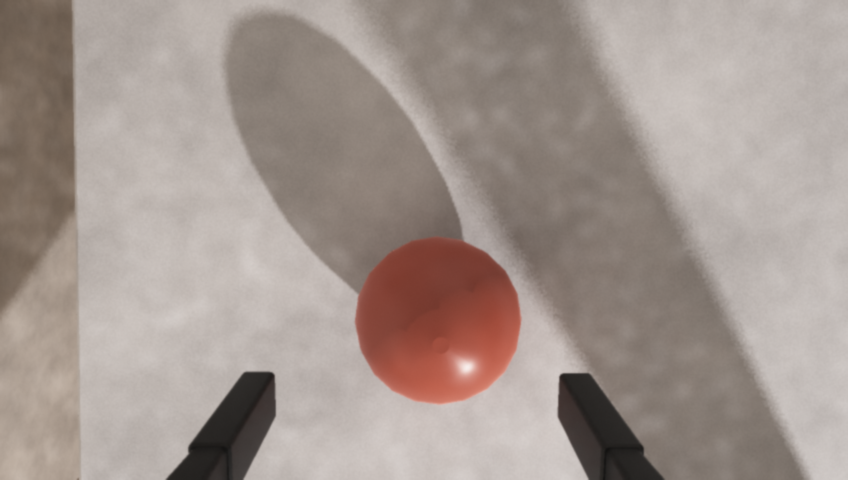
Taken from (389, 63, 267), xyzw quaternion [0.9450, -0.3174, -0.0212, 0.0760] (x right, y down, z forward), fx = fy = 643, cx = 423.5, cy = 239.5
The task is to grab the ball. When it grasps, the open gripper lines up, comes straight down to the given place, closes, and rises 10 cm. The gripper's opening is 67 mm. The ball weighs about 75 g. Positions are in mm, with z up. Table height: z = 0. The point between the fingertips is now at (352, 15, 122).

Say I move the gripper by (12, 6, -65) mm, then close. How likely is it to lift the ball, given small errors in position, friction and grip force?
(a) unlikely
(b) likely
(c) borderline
a
